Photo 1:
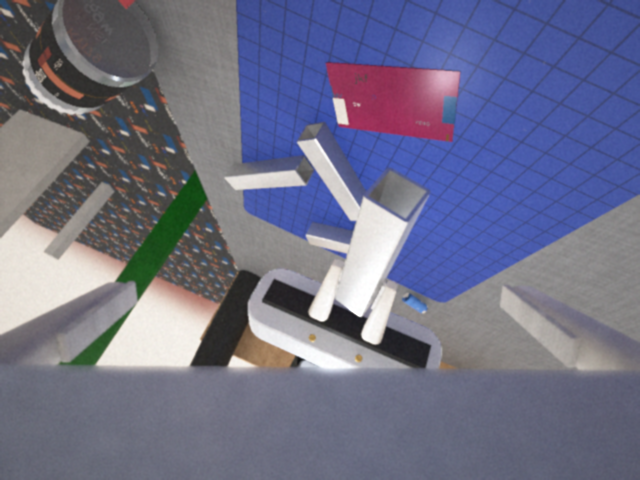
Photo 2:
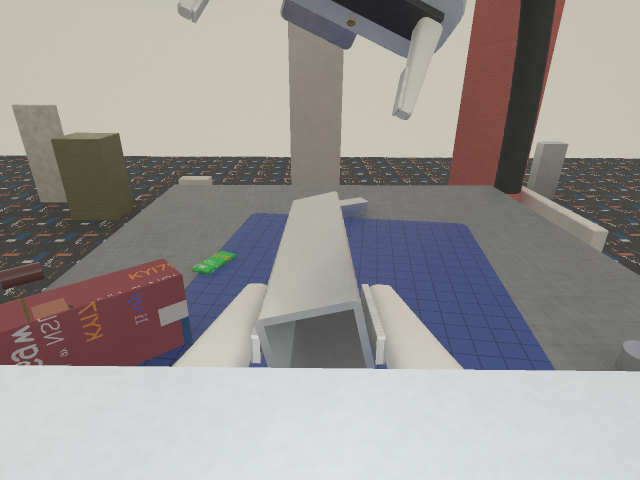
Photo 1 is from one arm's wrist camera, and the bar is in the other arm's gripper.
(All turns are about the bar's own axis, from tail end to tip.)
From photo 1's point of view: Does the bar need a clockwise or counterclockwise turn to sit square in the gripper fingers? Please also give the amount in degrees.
Counterclockwise, 13 deg
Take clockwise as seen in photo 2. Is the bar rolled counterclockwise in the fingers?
Yes
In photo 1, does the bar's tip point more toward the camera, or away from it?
Toward
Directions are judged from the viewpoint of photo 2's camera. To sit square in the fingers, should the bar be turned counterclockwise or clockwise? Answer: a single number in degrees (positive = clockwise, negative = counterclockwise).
13
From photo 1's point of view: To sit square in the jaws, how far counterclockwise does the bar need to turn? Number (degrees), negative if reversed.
13
